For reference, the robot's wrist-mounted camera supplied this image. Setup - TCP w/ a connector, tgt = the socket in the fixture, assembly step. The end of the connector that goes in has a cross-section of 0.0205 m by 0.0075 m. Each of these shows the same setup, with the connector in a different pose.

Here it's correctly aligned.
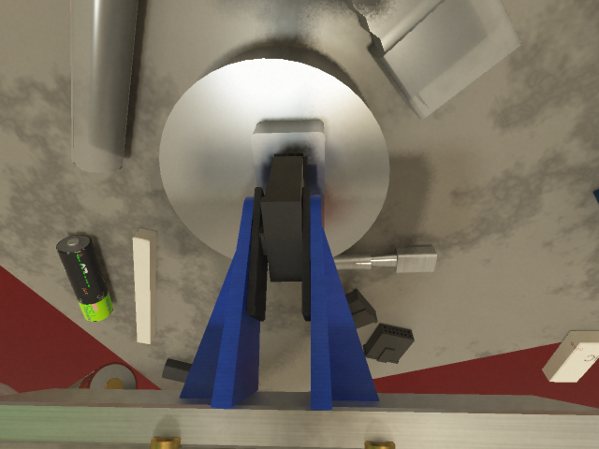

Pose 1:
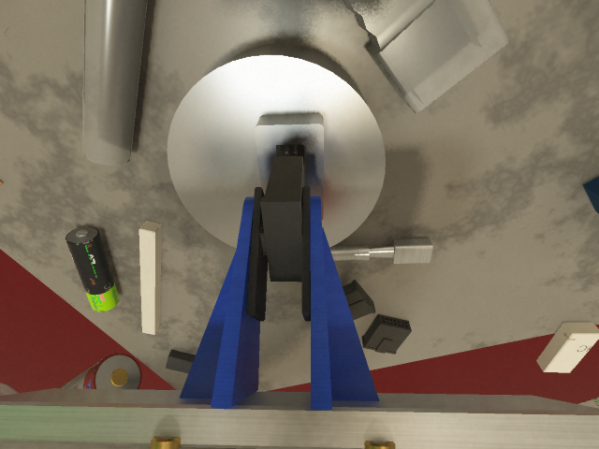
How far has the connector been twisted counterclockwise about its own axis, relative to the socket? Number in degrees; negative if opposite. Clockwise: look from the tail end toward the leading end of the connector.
0
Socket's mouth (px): (291, 178)

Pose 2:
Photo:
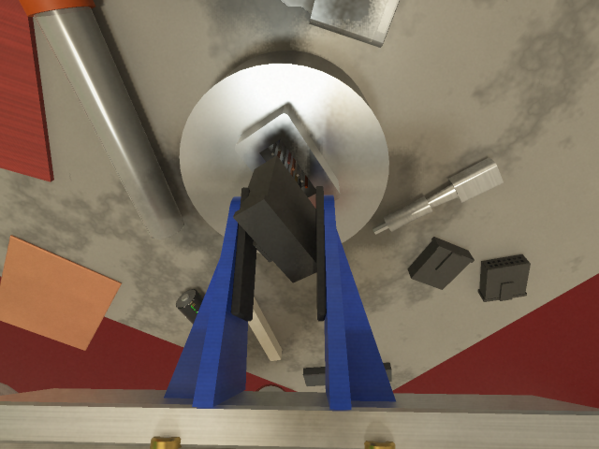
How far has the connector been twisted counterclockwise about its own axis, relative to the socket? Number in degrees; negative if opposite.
0
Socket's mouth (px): (289, 173)

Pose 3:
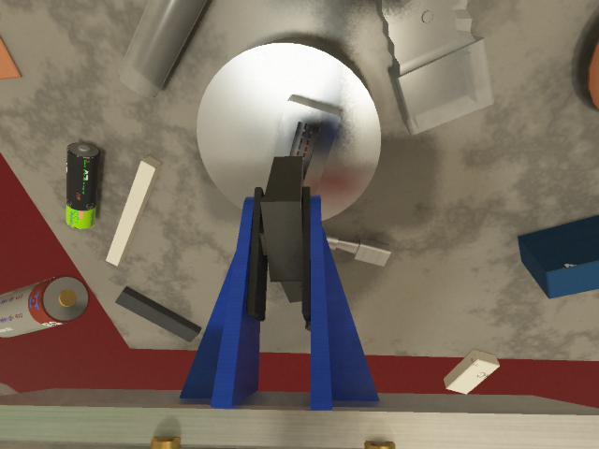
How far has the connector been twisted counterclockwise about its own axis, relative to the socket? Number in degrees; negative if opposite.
17
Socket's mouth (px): (301, 152)

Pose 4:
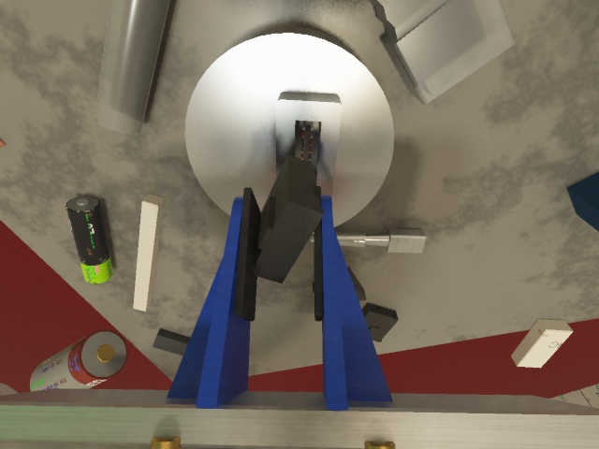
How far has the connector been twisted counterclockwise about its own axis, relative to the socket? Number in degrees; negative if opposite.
-22
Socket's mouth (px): (306, 154)

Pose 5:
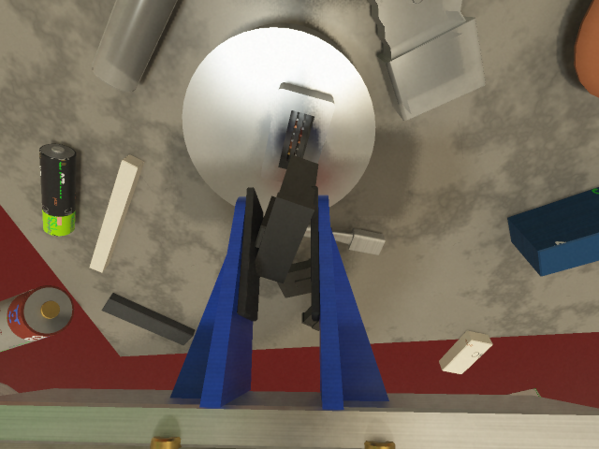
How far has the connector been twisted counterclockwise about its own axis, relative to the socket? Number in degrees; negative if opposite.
-4
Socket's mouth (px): (295, 143)

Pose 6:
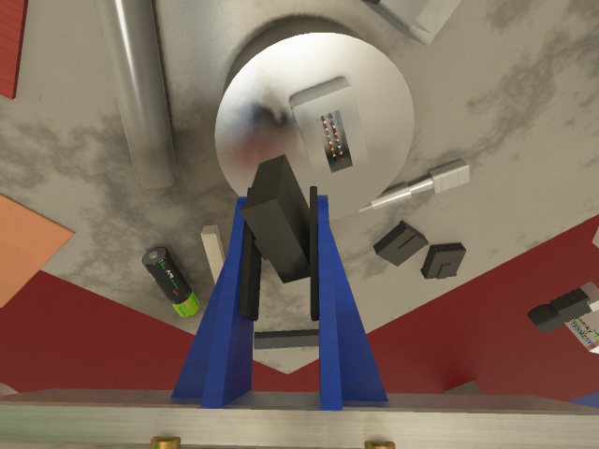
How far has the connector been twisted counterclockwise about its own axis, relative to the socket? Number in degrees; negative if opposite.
3
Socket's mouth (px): (335, 143)

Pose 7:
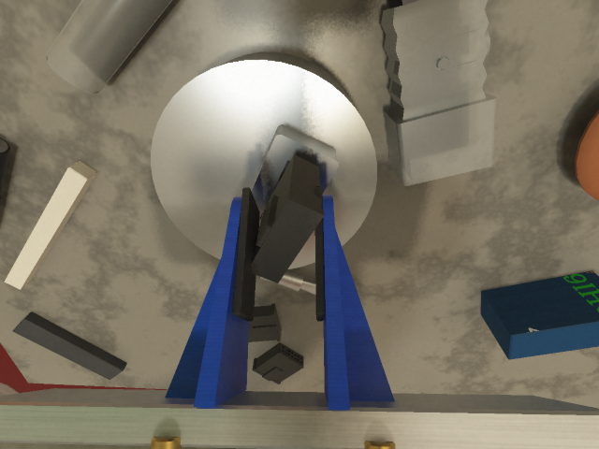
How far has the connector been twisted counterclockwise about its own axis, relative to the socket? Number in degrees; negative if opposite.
-2
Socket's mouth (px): (285, 196)
